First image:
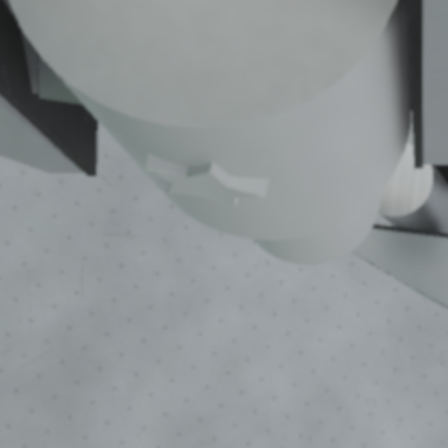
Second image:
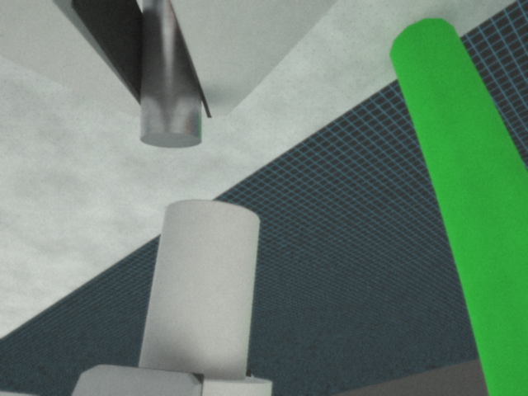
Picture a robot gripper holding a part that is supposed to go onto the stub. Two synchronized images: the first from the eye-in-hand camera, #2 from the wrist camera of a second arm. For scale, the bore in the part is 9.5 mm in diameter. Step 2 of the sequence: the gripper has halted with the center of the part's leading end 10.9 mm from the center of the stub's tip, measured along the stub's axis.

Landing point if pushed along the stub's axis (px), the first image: (340, 219)
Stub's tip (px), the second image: (171, 140)
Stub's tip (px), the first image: (396, 179)
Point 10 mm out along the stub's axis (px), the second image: (170, 205)
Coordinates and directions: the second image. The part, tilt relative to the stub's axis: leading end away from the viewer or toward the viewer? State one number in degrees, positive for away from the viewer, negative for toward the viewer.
11
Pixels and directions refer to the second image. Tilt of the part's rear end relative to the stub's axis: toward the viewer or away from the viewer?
Toward
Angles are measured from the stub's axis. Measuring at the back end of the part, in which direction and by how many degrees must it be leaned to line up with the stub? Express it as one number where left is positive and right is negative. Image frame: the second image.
-8°
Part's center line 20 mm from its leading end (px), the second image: (196, 343)
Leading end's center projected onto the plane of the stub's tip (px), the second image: (212, 149)
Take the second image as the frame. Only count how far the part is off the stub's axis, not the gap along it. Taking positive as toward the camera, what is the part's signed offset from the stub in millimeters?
-5.2 mm
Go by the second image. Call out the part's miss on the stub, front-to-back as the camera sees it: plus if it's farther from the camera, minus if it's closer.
+5.2 mm
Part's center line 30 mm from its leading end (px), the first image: (261, 76)
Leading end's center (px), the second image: (212, 214)
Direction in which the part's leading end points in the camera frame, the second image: [0.08, -0.94, 0.33]
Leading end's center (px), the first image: (309, 197)
